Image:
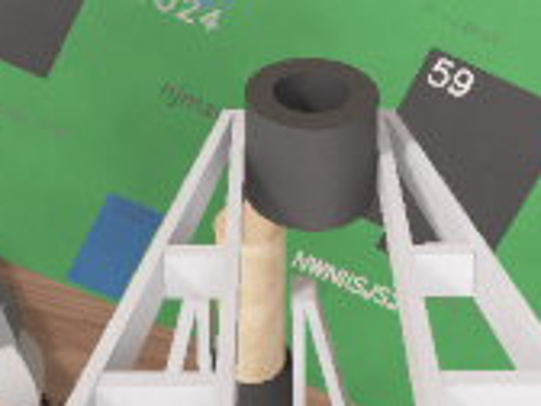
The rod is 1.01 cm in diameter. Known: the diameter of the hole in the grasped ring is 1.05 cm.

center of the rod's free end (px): [249, 222]
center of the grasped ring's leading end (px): [309, 189]
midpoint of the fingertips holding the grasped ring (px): [308, 126]
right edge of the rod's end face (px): [284, 222]
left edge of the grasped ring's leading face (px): [244, 188]
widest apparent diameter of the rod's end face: 69 px
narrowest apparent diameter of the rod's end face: 45 px
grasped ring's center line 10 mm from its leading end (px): [311, 126]
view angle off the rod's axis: 52°
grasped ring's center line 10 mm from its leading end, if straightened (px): [309, 125]
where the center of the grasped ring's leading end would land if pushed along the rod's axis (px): [309, 238]

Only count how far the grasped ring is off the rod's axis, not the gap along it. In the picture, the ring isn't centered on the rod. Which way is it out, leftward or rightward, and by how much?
Rightward, 9 mm

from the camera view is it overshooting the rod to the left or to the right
to the right

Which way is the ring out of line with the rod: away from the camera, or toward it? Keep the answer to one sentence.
It is out of line toward the camera.
